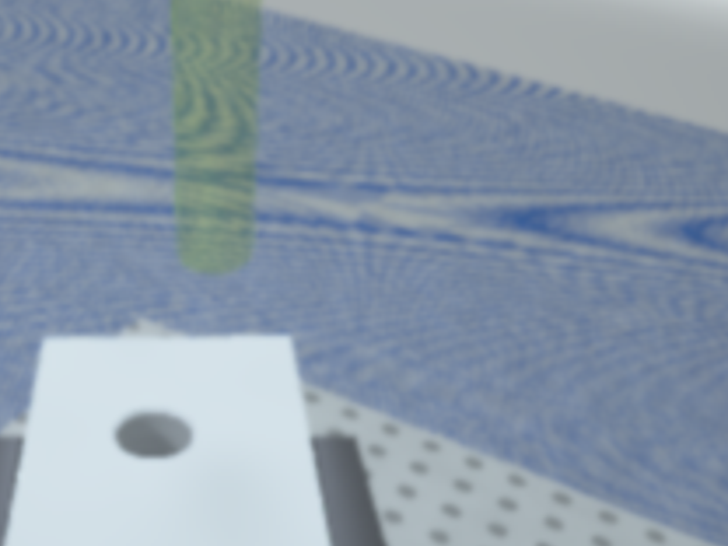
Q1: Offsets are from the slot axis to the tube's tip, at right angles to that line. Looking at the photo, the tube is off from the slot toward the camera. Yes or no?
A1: No
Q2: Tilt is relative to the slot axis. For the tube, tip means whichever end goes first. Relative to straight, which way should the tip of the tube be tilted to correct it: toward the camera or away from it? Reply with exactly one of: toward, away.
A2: toward
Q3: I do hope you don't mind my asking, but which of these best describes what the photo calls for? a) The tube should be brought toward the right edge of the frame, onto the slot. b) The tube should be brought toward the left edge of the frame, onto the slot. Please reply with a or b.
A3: b
